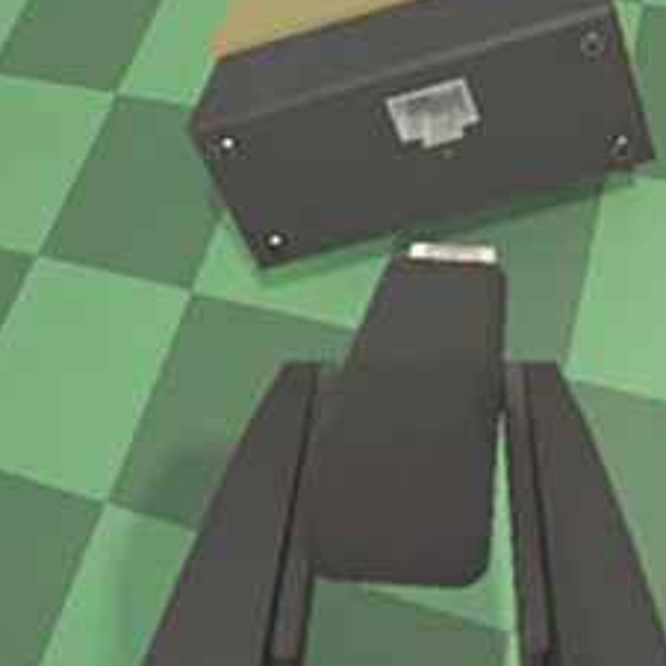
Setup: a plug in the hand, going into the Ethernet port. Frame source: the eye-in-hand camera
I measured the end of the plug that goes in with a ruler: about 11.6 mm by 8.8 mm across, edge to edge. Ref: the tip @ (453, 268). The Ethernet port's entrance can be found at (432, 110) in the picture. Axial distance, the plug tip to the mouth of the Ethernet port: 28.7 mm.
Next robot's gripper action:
Swing the plug's rear end 5.2° right and 19.4° farther from the camera, pivoting on its tip. Roll it 20.0° counterclockwise, as seen from its rear end. Shift the plug 0.3 cm left and 1.0 cm closer to the camera. Then push it straight in.
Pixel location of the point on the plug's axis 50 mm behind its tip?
(409, 461)
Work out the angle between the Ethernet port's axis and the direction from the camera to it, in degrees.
30.4°
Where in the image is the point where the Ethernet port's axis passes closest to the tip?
(430, 214)
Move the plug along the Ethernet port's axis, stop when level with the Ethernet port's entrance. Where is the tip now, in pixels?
(451, 158)
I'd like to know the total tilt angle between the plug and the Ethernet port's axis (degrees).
20.1°
